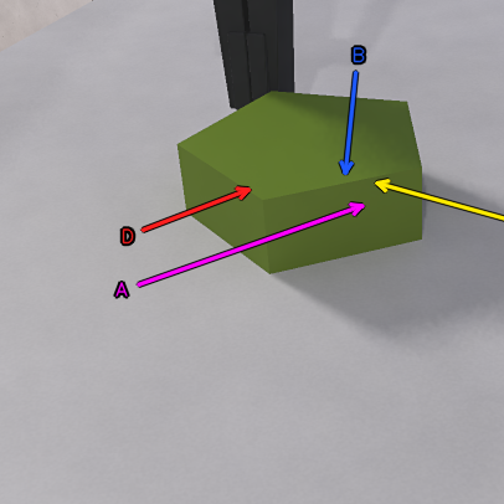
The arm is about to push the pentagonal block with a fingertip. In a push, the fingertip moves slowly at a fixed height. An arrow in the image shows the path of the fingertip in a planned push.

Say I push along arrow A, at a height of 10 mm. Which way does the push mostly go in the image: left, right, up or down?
right

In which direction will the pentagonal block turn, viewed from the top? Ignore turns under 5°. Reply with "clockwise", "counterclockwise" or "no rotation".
counterclockwise
